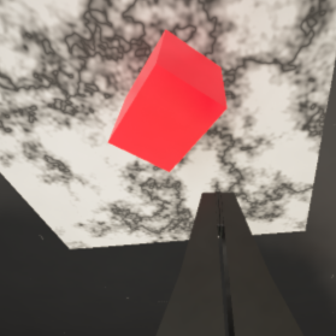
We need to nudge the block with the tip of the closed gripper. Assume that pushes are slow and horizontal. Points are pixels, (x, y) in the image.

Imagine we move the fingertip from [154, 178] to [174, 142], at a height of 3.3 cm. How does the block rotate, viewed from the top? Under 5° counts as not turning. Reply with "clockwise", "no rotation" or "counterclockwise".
counterclockwise
